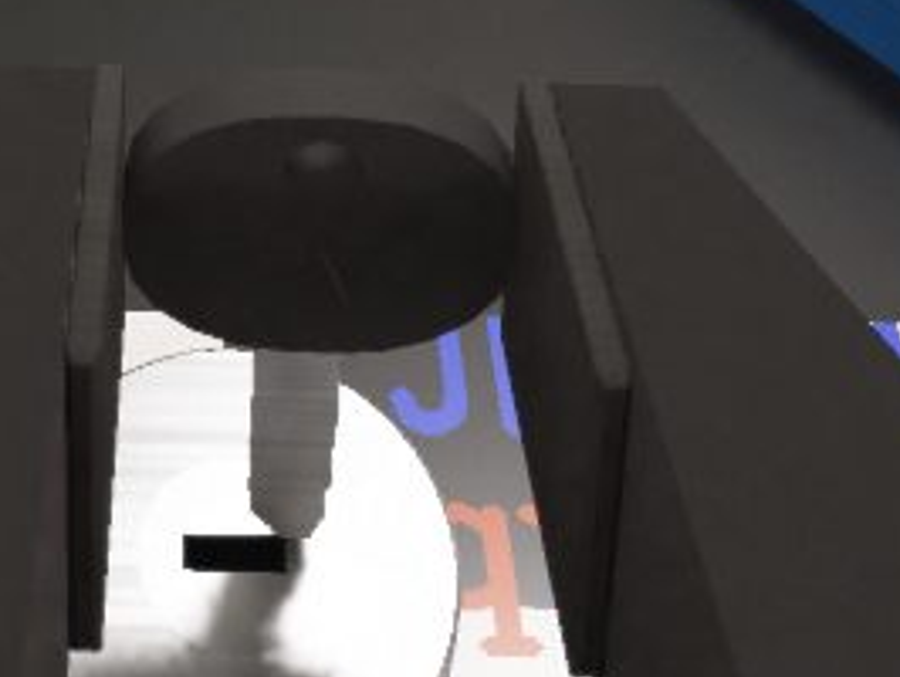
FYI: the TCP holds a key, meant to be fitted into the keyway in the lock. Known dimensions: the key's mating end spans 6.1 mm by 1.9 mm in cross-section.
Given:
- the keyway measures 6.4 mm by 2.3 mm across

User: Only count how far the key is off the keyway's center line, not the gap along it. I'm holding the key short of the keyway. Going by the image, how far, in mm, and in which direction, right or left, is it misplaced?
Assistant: 3.7 mm, right
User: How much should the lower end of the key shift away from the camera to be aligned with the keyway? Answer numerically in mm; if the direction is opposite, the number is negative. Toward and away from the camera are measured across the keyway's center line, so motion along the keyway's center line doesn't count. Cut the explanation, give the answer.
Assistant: -1.6
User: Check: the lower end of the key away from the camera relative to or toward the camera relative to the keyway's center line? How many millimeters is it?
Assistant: away, 1.6 mm
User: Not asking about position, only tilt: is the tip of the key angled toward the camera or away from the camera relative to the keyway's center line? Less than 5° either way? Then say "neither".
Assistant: neither
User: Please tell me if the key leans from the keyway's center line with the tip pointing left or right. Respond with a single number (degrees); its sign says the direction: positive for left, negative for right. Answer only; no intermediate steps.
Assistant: -0.1
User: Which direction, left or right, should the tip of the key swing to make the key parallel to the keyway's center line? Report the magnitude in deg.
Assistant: left, 0.1°
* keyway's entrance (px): (234, 553)
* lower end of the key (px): (295, 522)
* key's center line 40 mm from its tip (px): (324, 115)
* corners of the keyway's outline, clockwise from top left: (183, 534), (284, 536), (286, 573), (183, 571)
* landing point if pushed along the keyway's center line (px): (294, 535)
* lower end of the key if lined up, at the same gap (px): (235, 540)
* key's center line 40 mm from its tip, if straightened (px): (326, 119)
